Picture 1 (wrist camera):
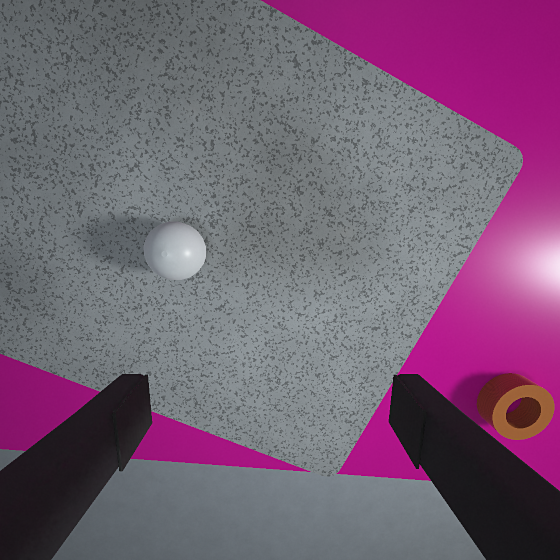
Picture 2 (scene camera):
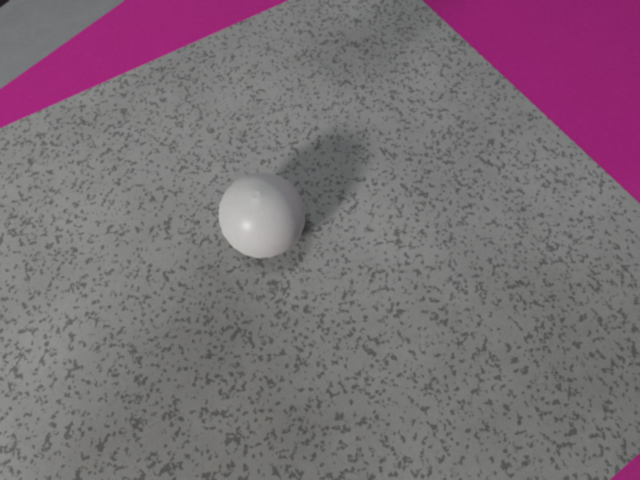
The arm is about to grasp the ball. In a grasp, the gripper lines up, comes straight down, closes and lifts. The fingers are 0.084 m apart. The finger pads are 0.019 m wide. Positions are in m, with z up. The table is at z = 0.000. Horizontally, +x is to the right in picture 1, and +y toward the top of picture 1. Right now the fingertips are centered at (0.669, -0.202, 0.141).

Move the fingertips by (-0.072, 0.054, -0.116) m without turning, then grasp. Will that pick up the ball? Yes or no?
Yes

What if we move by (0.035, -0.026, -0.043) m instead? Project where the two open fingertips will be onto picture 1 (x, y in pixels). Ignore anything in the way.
(259, 390) and (417, 390)

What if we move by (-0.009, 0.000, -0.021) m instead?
(150, 369) and (348, 369)
